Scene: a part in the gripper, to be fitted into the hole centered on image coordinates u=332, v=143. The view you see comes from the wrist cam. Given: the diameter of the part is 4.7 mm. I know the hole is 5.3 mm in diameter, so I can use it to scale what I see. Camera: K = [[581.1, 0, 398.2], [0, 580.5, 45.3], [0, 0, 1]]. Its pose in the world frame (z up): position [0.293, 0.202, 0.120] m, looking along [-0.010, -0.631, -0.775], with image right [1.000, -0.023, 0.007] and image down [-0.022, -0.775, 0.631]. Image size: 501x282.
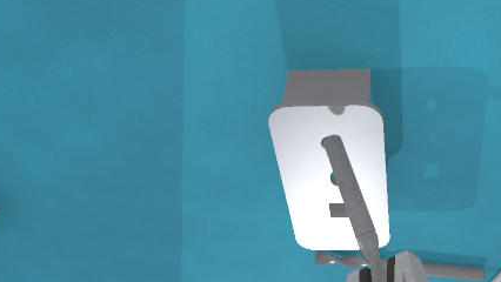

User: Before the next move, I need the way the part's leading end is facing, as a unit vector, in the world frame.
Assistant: [-0.34, 0.03, -0.94]
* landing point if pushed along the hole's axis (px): (333, 128)
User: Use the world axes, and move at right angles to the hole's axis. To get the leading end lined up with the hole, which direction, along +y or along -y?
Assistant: -y
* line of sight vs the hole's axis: 49.0°
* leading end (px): (331, 139)
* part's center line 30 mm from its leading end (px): (367, 239)
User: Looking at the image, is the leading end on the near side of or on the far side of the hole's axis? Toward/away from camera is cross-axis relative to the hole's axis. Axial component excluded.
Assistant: near side
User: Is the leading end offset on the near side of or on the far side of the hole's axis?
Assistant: near side
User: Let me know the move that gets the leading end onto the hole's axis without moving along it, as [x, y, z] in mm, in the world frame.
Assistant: [-0.8, -5.7, 0.0]
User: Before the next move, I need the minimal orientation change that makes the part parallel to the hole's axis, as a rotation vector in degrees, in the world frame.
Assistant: [-2, -20, 0]
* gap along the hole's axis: 3.8 mm
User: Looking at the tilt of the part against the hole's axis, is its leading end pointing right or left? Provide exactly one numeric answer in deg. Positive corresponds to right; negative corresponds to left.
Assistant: -19.6
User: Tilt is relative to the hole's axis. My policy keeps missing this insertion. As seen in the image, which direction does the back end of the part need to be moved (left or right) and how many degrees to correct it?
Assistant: Left, 19.6 degrees
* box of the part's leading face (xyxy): [324, 134, 338, 145]
